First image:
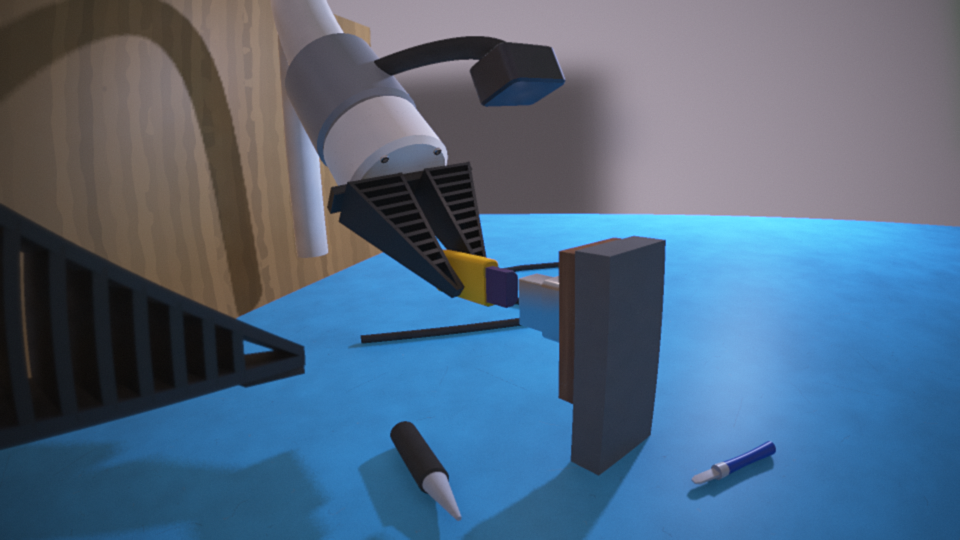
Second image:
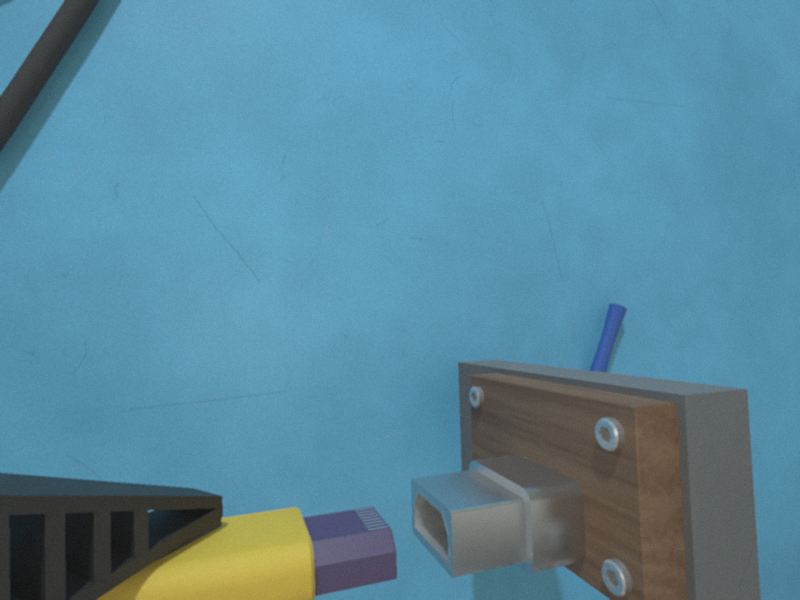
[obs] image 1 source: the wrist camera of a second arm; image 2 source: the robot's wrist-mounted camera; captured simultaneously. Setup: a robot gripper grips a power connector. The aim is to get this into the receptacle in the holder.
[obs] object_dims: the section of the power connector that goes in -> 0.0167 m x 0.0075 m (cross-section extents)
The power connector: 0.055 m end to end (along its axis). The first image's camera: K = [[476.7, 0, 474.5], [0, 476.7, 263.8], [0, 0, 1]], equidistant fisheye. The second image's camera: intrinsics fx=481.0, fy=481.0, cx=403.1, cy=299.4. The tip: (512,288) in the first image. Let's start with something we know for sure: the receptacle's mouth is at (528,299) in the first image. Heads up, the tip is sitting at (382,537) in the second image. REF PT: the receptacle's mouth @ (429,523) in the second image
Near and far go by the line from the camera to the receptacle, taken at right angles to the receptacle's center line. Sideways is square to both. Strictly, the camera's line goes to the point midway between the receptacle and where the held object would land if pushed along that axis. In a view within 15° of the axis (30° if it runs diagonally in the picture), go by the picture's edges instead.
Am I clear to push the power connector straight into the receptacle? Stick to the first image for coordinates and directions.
No. Move the power connector 2 mm down in the image and 1 mm farther from the camera. Then push it straight in.
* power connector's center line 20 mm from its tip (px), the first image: (484,281)
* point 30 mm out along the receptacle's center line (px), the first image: (484,287)
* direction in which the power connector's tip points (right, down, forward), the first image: [0.63, 0.14, -0.77]
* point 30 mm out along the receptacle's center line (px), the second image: (274,550)
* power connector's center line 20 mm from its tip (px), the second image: (272,556)
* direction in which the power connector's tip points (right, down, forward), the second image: [0.94, -0.01, 0.33]
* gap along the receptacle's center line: 11 mm
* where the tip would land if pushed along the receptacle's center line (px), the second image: (435,527)
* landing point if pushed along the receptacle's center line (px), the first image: (528,293)
